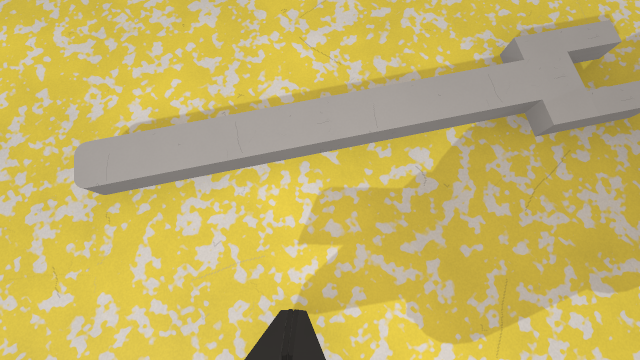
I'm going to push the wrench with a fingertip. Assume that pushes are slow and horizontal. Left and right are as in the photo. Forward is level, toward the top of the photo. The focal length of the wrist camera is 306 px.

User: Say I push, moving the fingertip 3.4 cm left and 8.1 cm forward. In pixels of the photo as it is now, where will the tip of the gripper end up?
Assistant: (220, 112)

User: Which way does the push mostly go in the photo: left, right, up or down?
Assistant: up

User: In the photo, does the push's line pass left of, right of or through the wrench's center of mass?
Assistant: Left of it

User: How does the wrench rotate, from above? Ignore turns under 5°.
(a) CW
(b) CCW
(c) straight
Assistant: a
